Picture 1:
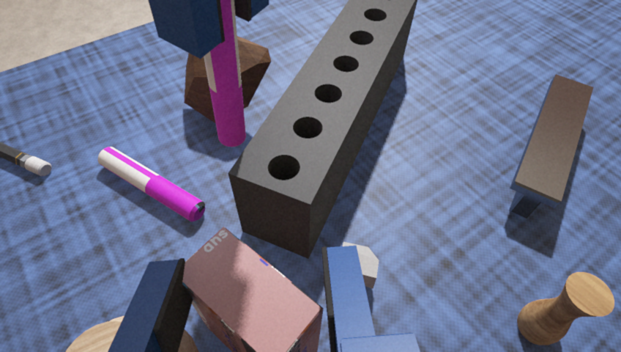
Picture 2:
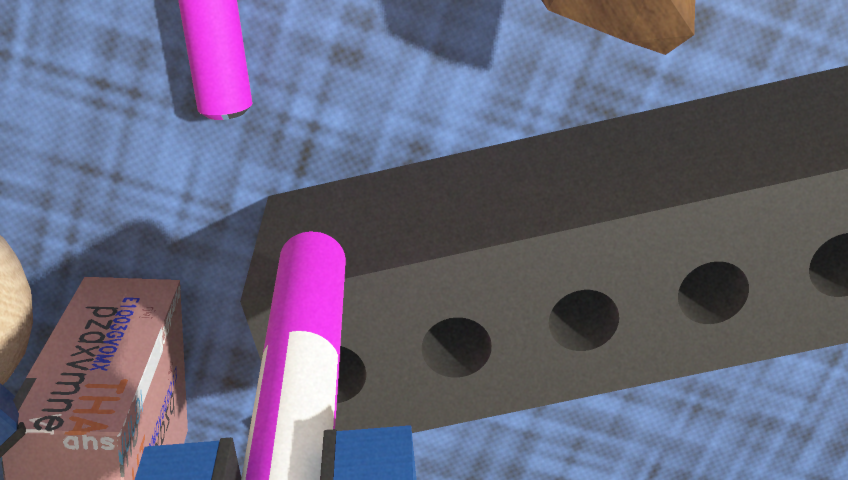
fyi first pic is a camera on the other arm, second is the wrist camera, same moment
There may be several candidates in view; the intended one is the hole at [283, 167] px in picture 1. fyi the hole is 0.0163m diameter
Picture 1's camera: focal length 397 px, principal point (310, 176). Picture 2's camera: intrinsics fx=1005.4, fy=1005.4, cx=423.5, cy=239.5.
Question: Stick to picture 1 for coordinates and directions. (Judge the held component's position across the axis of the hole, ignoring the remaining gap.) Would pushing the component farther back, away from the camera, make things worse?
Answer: Yes
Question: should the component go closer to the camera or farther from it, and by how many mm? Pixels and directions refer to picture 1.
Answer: closer to the camera, 21.5 mm
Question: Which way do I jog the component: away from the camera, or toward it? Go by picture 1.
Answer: toward
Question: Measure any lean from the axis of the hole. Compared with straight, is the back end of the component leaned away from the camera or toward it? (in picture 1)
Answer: Toward the camera
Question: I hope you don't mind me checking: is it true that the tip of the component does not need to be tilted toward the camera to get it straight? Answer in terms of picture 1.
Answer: No
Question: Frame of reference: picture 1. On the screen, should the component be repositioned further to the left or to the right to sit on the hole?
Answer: It should be repositioned further to the right.
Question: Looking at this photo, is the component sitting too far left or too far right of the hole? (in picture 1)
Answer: It's sitting too far left.
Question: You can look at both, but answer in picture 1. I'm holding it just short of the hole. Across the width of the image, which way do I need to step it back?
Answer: To the right.
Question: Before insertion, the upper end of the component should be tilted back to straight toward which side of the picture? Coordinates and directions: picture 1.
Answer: Left
